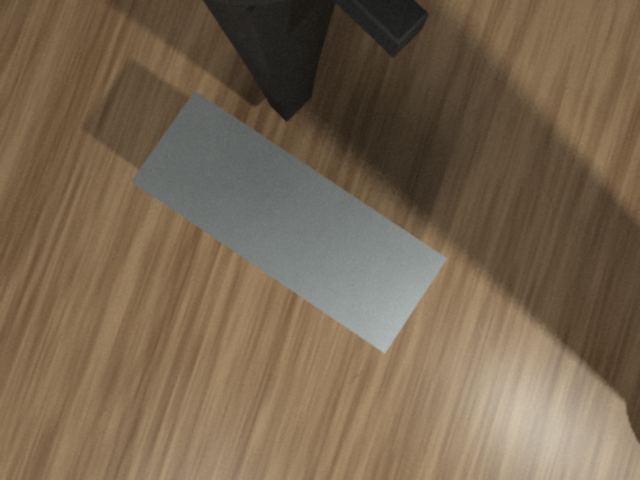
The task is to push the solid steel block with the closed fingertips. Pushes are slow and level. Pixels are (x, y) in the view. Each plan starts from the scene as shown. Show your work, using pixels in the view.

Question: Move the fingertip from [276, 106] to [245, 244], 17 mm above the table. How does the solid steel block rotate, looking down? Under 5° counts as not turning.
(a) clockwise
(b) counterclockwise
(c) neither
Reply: Center of mass: [293, 226]
Looking along the push, its line passes 24 mm right of the center of mass.
Pushing on the right turns it counterclockwise.
Answer: b

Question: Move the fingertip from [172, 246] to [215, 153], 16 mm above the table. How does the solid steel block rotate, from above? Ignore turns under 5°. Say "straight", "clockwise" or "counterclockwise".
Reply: Center of mass: [293, 226]
Looking along the push, its line passes 54 mm left of the center of mass.
Pushing on the left turns it clockwise.
Answer: clockwise

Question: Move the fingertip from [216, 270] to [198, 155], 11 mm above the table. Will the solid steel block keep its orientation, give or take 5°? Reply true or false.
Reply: Center of mass: [293, 226]
Looking along the push, its line passes 45 mm left of the center of mass.
Pushing on the left turns it clockwise.
Answer: false

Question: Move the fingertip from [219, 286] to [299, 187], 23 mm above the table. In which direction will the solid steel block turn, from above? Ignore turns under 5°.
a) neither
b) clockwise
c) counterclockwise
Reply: Center of mass: [293, 226]
Looking along the push, its line passes 11 mm left of the center of mass.
Pushing on the left turns it clockwise.
Answer: b

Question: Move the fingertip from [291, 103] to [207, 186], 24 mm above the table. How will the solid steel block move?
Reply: Center of mass: [293, 226]
Looking along the push, its line passes 46 mm right of the center of mass.
Pushing on the right turns it counterclockwise.
Answer: It slides, and turns counterclockwise by about 30° (seen from above).

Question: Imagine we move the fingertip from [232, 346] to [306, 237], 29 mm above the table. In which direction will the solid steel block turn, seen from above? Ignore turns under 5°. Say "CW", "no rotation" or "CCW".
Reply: Center of mass: [293, 226]
Looking along the push, its line passes 8 mm right of the center of mass.
Pushing on the right turns it counterclockwise.
Answer: CCW

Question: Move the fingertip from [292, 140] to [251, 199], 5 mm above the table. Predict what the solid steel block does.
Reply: Center of mass: [293, 226]
Looking along the push, its line passes 30 mm right of the center of mass.
Pushing on the right turns it counterclockwise.
Answer: It slides, and turns counterclockwise by about 30° (seen from above).

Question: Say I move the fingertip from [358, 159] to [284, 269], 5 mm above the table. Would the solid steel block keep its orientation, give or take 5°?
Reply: Center of mass: [293, 226]
Looking along the push, its line passes 6 mm left of the center of mass.
Pushing on the left turns it clockwise.
Answer: No.
